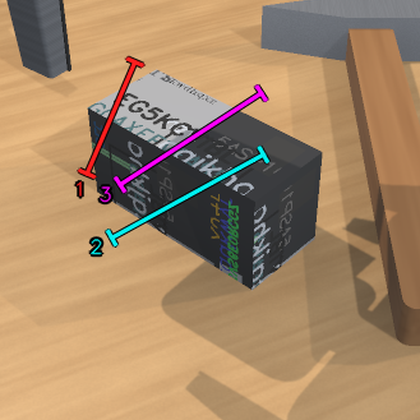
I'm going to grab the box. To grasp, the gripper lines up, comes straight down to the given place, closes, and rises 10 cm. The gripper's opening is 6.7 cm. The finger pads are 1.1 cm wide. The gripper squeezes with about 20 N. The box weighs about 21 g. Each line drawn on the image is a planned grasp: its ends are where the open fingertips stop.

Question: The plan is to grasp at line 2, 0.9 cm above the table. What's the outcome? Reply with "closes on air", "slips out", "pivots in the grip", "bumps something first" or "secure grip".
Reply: secure grip
